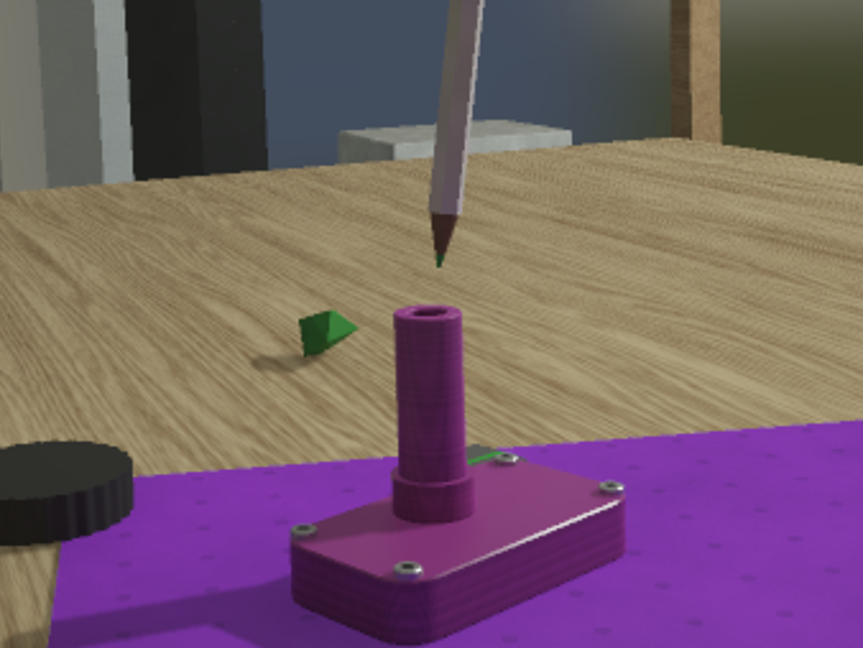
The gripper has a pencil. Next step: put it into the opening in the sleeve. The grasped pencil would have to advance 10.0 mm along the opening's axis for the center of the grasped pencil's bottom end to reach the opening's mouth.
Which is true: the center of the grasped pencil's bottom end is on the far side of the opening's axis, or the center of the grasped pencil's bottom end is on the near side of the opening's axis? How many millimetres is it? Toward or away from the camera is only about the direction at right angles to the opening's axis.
Can't tell exactly from this view: somewhere between 3 mm to the far side and 16 mm to the far side. I'd look again from closer, or from another side.

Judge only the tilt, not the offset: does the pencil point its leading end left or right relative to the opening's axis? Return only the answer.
Left

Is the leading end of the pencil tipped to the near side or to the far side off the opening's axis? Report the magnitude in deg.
2° to the near side

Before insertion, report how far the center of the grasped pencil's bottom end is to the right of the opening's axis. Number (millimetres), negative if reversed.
3

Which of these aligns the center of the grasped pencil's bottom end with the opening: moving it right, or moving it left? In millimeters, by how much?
3 mm left

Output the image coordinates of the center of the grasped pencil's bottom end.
(438, 267)

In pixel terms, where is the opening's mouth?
(427, 311)

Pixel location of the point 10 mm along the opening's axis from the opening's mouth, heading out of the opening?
(426, 272)

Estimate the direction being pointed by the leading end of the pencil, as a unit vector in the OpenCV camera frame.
[-0.10, 0.99, 0.09]

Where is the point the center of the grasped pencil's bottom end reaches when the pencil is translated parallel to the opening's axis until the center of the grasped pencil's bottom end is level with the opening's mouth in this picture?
(440, 306)

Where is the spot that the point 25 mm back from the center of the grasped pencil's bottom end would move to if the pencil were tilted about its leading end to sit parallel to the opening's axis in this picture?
(435, 170)
